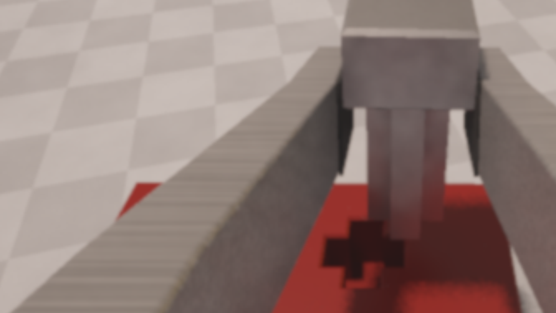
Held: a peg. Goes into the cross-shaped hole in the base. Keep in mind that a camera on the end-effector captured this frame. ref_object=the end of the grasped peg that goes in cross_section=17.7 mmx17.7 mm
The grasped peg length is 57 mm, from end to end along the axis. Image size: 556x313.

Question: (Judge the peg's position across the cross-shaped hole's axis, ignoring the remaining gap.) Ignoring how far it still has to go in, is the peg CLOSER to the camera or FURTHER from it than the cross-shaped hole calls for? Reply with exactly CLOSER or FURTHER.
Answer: FURTHER
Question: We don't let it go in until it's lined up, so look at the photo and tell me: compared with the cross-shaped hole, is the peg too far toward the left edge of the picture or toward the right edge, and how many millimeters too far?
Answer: Toward the right edge, 10.2 mm
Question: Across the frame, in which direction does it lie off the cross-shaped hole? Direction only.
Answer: right
